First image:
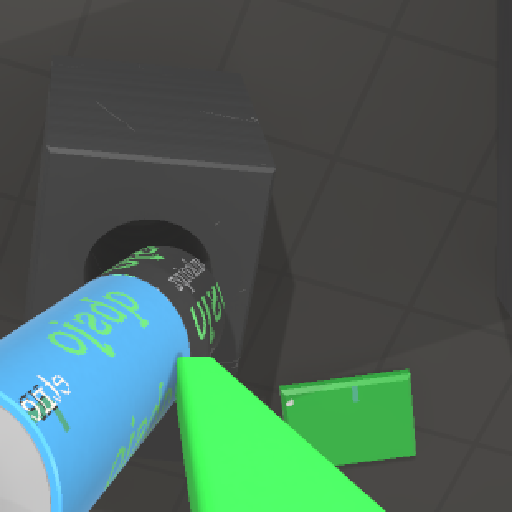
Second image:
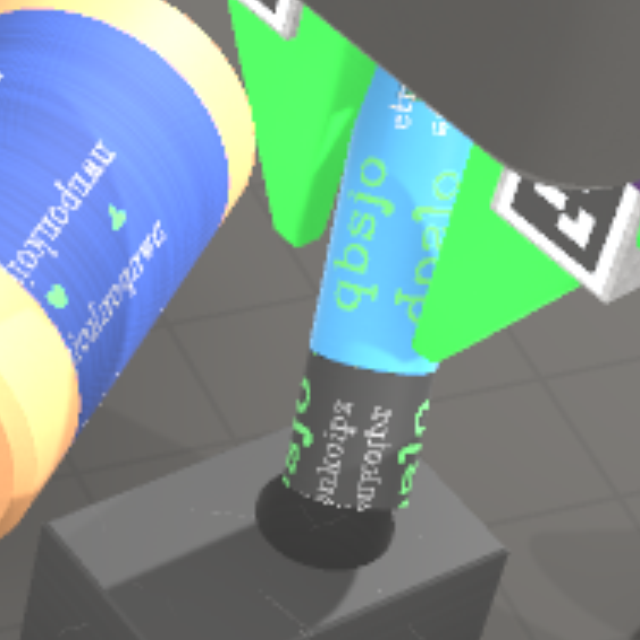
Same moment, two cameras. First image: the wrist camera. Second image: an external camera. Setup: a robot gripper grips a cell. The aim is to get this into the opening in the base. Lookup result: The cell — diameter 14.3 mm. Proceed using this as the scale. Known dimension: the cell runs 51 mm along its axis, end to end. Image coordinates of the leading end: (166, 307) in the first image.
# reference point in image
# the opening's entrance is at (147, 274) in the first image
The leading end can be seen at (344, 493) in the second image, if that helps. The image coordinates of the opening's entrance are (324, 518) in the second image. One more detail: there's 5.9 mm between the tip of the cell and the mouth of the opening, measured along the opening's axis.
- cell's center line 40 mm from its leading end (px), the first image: (25, 435)
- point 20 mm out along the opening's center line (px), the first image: (161, 398)
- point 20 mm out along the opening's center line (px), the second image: (358, 396)
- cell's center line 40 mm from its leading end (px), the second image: (415, 147)
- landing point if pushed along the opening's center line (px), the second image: (334, 528)
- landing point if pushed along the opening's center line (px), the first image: (162, 275)

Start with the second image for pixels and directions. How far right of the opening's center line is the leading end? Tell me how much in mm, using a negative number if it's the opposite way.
1.4

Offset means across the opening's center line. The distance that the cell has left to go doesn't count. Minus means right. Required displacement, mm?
1.4 mm

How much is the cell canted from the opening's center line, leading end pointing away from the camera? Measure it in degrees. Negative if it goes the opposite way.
-32

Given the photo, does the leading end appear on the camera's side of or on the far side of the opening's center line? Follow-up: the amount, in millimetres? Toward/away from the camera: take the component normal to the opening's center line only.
camera's side, 1.1 mm

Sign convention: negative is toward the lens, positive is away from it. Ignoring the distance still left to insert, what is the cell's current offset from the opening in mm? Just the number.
-1.1

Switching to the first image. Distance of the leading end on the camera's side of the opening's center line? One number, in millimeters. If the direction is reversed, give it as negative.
-0.3

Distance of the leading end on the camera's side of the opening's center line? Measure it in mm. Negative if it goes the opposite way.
-0.3

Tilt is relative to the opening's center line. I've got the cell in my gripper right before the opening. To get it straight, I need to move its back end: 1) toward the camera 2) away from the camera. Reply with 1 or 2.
2

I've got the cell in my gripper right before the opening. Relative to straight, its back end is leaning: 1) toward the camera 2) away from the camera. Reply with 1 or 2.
1
